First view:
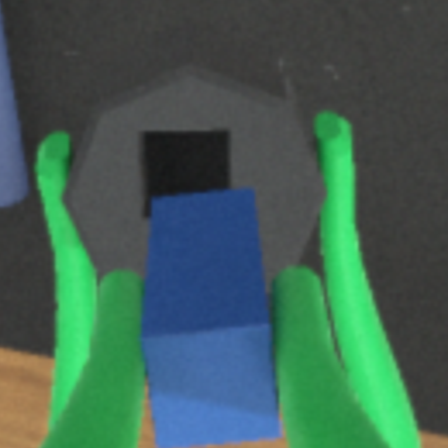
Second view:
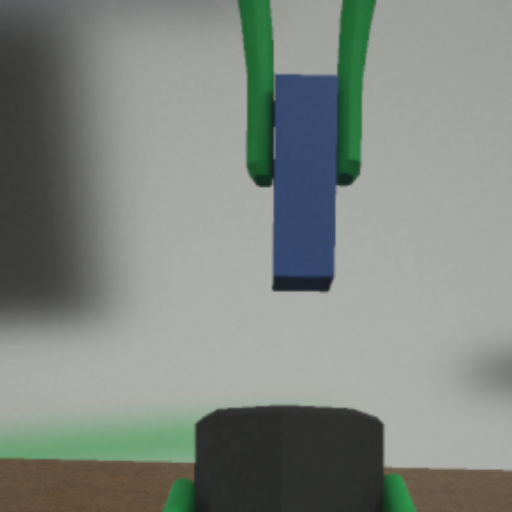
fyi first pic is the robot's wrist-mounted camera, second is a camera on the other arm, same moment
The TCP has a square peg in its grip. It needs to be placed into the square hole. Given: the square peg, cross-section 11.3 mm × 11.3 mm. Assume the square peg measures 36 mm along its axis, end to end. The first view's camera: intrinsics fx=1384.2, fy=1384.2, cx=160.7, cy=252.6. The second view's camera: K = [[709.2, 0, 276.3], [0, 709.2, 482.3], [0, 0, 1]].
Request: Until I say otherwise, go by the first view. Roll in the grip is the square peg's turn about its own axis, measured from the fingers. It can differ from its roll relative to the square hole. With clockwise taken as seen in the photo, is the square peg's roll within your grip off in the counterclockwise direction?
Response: Yes

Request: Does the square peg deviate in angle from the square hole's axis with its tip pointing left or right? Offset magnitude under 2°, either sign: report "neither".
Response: neither

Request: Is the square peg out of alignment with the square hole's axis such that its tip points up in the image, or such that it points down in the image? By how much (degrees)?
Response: up, 4°

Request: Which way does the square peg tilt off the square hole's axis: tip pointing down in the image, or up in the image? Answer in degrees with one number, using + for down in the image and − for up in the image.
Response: -4

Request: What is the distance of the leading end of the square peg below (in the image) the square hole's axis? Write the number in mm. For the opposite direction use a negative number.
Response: 0.7

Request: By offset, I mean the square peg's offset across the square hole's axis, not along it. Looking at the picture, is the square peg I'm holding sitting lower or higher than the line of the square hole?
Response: lower

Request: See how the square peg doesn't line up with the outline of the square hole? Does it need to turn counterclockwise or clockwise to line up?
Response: clockwise

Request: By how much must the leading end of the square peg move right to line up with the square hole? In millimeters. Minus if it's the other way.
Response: -3.2

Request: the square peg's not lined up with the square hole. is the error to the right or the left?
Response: to the right

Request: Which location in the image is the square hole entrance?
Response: (185, 174)

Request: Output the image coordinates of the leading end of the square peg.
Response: (208, 239)

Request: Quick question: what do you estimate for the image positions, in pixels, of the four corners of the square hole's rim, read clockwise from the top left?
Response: (139, 132), (228, 130), (230, 216), (142, 218)

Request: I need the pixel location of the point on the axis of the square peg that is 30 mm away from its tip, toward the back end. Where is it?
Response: (211, 357)

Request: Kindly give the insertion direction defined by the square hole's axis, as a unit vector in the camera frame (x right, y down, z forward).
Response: [0.04, -0.31, 0.95]

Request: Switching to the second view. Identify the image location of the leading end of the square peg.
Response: (302, 284)

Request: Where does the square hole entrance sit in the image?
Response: (284, 419)

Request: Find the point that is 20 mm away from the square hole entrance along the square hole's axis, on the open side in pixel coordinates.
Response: (285, 315)

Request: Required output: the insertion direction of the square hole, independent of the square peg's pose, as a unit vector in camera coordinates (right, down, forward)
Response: [-0.01, 1.00, -0.03]

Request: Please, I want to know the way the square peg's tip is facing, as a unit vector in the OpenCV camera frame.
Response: [-0.01, 1.00, 0.04]

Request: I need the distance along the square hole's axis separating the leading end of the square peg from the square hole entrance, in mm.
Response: 25.7 mm

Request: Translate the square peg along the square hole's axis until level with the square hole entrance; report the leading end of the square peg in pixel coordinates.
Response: (301, 418)

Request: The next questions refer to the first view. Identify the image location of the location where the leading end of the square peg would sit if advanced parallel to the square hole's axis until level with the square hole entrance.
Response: (209, 180)

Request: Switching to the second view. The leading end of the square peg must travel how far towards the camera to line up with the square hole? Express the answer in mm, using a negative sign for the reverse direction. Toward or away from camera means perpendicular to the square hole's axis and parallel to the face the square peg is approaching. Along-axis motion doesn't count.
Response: -1.0

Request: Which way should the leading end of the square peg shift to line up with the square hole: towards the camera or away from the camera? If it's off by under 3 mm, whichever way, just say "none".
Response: none

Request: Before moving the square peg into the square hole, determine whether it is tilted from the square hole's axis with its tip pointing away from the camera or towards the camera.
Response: away

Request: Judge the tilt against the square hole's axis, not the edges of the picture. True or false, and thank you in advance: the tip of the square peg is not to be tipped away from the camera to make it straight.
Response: True
